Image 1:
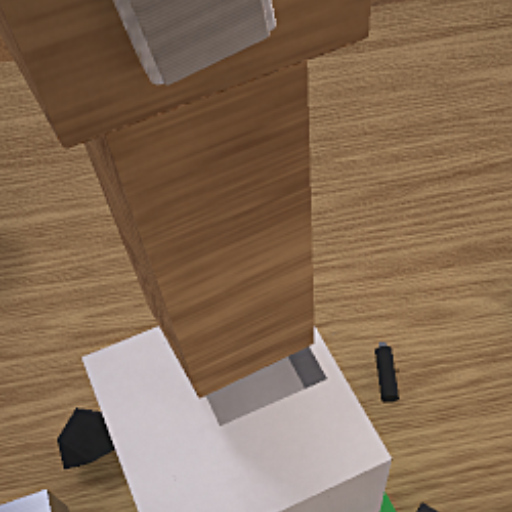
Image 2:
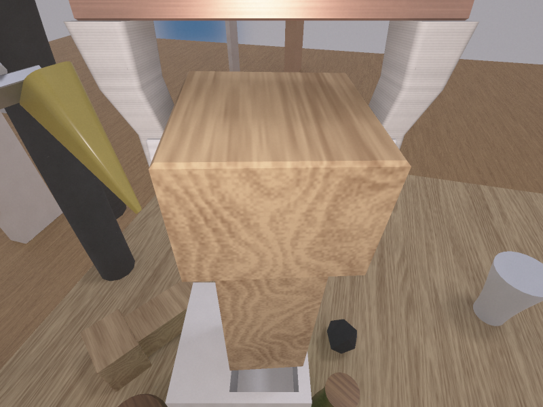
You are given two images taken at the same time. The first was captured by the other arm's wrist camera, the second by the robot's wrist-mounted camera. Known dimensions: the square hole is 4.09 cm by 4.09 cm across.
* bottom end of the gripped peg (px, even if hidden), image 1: [230, 327]
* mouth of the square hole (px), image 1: [251, 356]
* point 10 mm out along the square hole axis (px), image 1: [247, 341]
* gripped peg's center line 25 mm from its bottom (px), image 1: [219, 276]
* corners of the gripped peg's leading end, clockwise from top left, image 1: [154, 310], [255, 265], [309, 344], [201, 396]
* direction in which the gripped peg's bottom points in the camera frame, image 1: [0.03, 0.48, 0.88]
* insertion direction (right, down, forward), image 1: [0.04, 0.44, 0.90]
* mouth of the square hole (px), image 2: [264, 356]
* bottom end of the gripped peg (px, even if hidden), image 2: [264, 333]
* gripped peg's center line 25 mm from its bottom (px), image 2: [265, 312]
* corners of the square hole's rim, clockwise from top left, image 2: [235, 325], [294, 325], [298, 392], [229, 392]
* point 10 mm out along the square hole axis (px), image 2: [264, 349]
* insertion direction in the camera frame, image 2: [0.00, 0.76, 0.65]
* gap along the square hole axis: 21.6 mm
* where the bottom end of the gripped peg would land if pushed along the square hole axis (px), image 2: [265, 348]
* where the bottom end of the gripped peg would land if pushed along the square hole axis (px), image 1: [239, 361]
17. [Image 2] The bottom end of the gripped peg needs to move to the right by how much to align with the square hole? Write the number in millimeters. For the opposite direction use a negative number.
-0.6
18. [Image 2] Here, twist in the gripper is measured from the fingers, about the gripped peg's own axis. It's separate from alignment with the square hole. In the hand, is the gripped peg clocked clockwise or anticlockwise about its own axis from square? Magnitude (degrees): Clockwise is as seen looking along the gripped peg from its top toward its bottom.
4° anticlockwise
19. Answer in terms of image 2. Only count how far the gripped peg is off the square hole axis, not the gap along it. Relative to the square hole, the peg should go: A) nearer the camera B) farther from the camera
A
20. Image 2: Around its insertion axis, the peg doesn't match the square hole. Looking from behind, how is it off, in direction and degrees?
Counter-clockwise by 4°
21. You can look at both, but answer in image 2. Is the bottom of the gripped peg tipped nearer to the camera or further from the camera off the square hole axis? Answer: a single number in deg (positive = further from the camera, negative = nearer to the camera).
2
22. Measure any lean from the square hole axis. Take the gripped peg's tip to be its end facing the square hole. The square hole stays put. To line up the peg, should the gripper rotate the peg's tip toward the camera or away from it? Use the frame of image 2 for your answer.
Rotate the tip 2° toward the camera.
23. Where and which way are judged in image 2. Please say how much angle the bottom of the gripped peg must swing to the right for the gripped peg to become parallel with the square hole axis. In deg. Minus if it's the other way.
2
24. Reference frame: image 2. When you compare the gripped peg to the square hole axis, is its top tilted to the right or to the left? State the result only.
right
